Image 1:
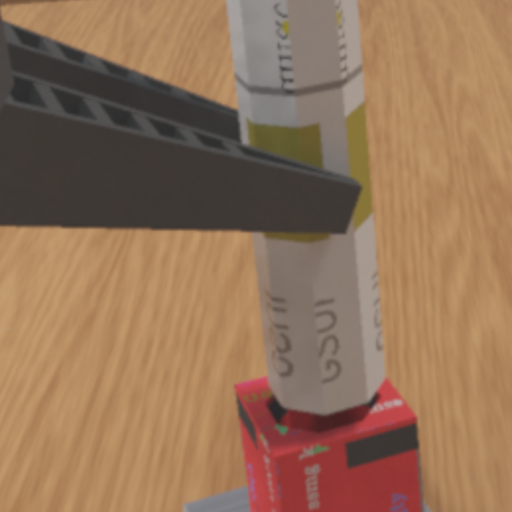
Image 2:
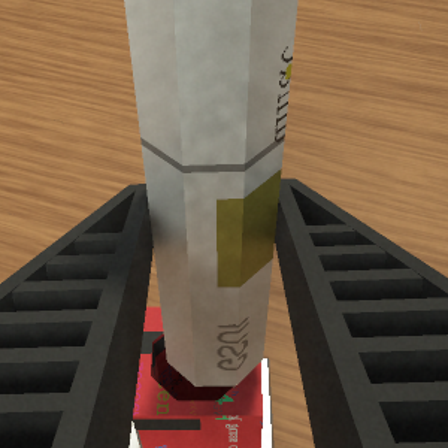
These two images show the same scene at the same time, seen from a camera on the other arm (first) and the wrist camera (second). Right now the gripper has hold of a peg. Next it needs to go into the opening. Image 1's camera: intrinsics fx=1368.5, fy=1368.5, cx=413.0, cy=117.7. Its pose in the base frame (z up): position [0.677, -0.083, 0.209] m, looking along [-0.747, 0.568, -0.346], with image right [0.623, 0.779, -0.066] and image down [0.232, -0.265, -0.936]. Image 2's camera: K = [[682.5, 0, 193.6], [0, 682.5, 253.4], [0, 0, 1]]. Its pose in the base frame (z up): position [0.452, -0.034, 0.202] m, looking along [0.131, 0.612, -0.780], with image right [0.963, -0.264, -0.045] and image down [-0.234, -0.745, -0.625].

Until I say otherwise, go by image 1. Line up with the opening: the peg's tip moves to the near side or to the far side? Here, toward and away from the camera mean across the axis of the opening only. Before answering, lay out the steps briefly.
Image 1: tip at (327, 382), opening at (323, 400)
Image 2: tip at (214, 343), opening at (198, 358)
Let g be the gap along the axis, d the offset away from image 1's camera, and s the offset to the right in image 1
s ≈ 1.2 mm
In image 1 it looks 3.4 mm out along the axis: 0.85 g + 0.52 d = 3.4
In image 2 it looks 4.0 mm across the axis (right is positive): -0.94 d + 0.35 s = 4.0
Solving: g = 6.3 mm, d = -3.8 mm
=> far side

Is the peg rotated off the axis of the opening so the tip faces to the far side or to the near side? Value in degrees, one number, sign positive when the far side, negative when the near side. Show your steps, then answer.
Tip at (327, 382)
50 mm back along its center line: (306, 153)
If it were straight, that would be at (303, 152)
The difference has a component of 1.4 px to the near side
At about 1.92 px/mm, that's 1.4 / 1.92 = 0.7 mm
Its top leans asin(0.7 / 50) = 1° that way, so its tip points to the far side
=> 1

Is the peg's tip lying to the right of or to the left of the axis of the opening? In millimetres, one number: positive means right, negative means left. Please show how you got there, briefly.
Tip at (327, 382), opening at (323, 400)
Gap along the axis ≈ 6.4 mm
Pushed straight in, it lands at (329, 409)
Its miss has a component of 5.8 px right
Scale that way ≈ 4.91 px/mm
Offset = 5.8 / 4.91 = 1.2 mm
=> 1.2

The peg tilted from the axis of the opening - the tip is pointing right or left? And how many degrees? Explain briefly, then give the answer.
Tip at (327, 382)
50 mm back along its center line: (306, 153)
If it were straight, that would be at (303, 152)
The difference has a component of 2.1 px right
At about 5.31 px/mm, that's 2.1 / 5.31 = 0.4 mm
Its top leans asin(0.4 / 50) = 0° that way
=> 0°
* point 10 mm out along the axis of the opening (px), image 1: (318, 357)
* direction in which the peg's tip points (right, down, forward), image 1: [0.06, 0.93, 0.36]
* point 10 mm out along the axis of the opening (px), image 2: (196, 335)
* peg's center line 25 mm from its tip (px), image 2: (213, 278)
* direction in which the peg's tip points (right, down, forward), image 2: [0.03, 0.63, 0.78]
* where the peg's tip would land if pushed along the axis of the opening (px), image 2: (215, 357)

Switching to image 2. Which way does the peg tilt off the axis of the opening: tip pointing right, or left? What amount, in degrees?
1° left
